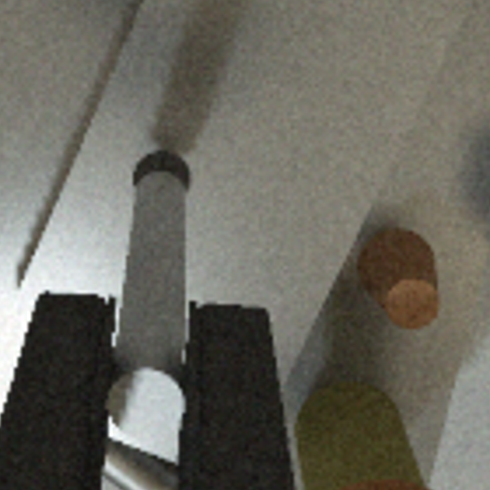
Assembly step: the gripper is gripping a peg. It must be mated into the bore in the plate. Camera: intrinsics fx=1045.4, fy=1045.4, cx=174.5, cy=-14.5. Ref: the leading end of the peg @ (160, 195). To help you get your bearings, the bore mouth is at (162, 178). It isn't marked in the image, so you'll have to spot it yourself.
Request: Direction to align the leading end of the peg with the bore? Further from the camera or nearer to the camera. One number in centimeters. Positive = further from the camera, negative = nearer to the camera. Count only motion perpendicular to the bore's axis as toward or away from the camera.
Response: 0.1

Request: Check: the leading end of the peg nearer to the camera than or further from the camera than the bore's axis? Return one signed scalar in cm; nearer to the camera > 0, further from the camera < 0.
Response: 0.1

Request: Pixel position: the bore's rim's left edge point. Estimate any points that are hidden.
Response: (132, 176)

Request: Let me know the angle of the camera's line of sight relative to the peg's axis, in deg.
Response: 22

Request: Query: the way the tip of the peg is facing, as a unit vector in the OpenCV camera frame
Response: [0.01, -0.18, 0.98]

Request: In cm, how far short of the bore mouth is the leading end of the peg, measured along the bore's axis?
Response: 1.2 cm

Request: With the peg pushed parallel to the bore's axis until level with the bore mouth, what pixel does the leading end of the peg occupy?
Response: (162, 173)

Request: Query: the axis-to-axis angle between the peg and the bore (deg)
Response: 0
